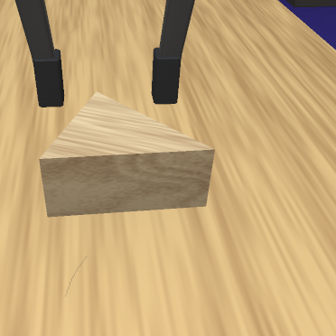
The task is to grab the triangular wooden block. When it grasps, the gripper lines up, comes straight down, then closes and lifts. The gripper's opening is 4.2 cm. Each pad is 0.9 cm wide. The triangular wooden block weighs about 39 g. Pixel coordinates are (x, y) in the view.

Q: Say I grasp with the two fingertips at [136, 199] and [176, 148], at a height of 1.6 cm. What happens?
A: It's held firmly, and lifts cleanly.
